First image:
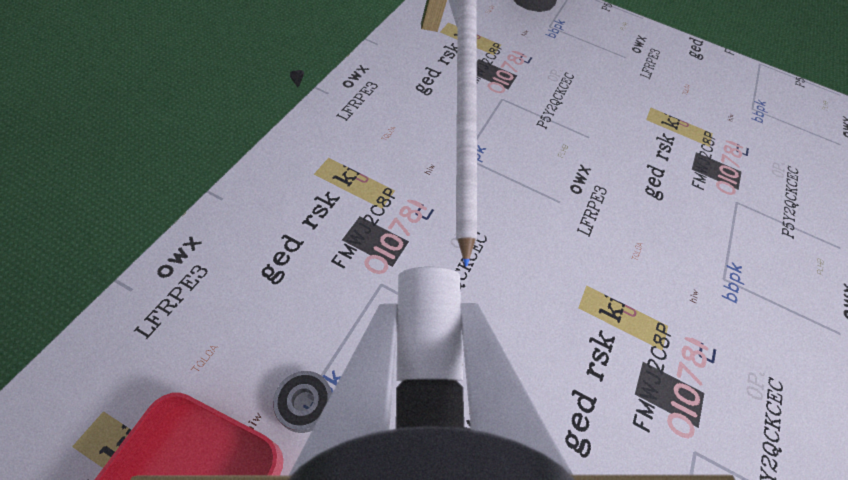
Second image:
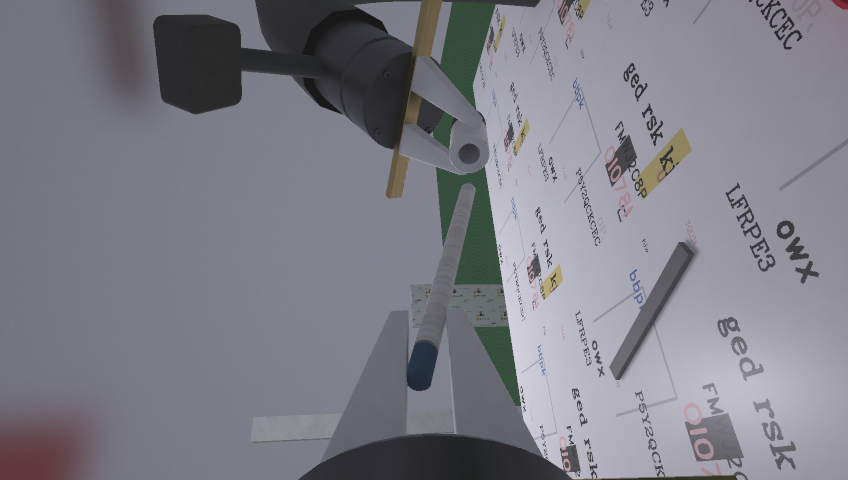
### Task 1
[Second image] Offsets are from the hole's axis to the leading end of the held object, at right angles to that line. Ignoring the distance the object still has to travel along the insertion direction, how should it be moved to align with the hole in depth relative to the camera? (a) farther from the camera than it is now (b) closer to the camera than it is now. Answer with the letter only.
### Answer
b
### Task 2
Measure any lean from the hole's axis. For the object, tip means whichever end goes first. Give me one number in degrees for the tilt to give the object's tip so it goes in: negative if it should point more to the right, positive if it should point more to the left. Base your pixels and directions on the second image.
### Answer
+7°
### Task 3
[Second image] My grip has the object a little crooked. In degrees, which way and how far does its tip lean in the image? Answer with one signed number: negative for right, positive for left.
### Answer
-7°
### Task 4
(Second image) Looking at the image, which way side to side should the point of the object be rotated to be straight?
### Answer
Left
